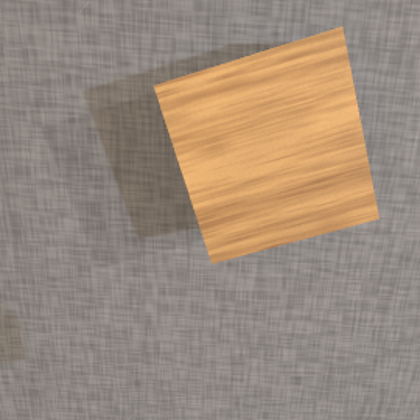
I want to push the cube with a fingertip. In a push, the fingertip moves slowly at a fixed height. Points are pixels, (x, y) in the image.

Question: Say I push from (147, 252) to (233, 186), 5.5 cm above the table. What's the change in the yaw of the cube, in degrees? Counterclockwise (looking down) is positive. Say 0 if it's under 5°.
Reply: 0
